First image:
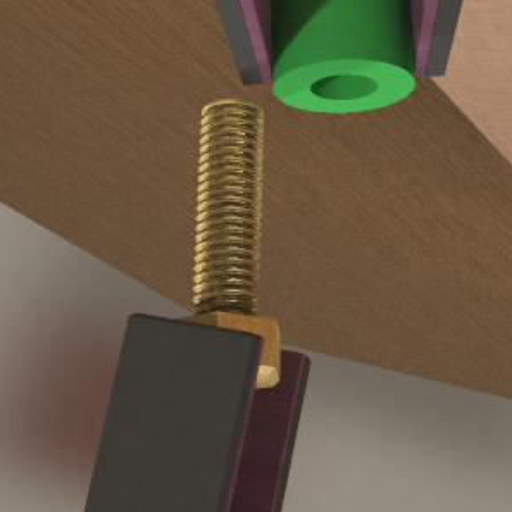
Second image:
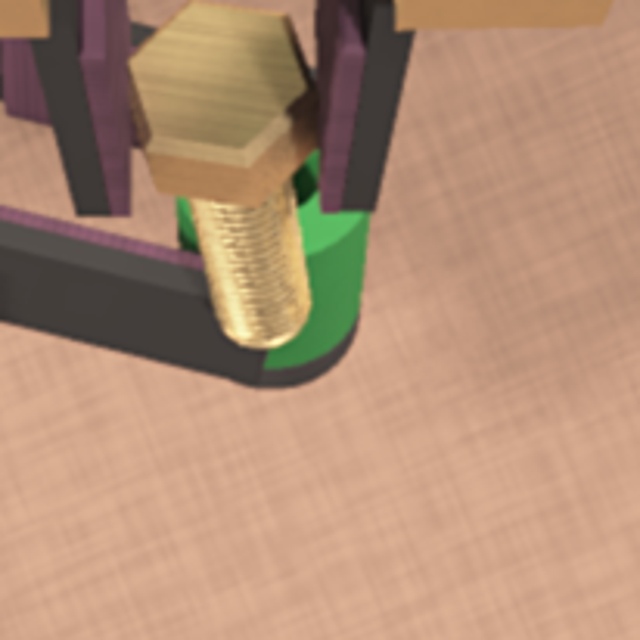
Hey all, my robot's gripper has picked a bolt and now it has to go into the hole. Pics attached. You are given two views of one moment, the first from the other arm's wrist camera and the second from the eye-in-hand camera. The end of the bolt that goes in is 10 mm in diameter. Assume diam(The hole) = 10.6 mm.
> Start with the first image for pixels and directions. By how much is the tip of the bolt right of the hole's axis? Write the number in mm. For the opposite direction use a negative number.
-17.4
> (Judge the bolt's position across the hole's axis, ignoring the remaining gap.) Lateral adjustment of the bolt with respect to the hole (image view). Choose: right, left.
Right
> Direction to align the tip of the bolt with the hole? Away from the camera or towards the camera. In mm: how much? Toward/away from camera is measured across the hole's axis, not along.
Towards, 3.9 mm
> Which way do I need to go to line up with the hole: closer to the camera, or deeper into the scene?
Closer to the camera.
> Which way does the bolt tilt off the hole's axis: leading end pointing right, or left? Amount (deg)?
Right, 3°
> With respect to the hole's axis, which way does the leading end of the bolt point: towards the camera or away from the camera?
Away
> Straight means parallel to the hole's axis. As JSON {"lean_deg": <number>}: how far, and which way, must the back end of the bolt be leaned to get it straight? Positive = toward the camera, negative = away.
{"lean_deg": -5}
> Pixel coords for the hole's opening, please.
(344, 87)
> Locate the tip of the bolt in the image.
(232, 111)
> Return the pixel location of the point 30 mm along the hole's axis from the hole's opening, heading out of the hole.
(352, 277)
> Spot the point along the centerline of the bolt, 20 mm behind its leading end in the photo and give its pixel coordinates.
(228, 231)
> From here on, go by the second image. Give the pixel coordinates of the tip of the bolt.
(263, 307)
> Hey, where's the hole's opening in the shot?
(274, 171)
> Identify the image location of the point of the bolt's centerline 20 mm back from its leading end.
(244, 210)
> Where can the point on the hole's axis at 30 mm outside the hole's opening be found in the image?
(277, 1)
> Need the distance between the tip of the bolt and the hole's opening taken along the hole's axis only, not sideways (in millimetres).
2.0 mm
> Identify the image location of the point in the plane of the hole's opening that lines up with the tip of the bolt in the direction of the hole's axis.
(263, 316)
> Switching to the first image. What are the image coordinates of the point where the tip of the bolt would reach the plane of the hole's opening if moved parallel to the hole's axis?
(232, 99)
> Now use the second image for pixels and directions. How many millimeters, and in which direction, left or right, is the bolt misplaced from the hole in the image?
0.9 mm, left
